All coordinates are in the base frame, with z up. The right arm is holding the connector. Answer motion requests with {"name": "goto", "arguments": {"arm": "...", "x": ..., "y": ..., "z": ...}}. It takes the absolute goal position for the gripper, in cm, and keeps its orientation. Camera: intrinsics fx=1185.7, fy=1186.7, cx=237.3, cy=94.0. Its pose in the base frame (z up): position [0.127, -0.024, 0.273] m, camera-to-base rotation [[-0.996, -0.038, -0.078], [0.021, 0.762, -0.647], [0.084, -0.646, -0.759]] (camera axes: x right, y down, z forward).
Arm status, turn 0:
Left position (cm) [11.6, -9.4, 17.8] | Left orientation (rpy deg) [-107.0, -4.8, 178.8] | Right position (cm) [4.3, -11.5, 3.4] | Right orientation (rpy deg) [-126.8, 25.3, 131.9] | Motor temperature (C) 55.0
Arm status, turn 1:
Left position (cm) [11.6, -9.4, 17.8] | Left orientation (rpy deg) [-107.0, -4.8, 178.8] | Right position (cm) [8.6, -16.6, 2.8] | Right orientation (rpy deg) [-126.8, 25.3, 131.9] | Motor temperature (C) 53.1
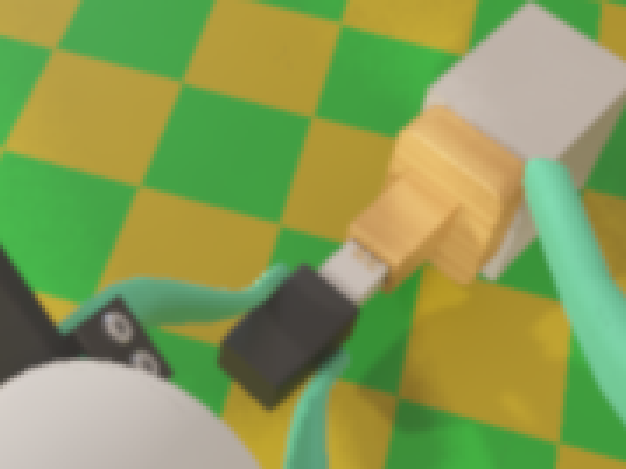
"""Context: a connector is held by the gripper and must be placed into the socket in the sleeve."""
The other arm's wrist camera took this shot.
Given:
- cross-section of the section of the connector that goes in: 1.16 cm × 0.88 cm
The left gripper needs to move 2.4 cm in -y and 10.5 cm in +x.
{"name": "goto", "arguments": {"arm": "left", "x": 22.1, "y": -11.8, "z": 17.8}}
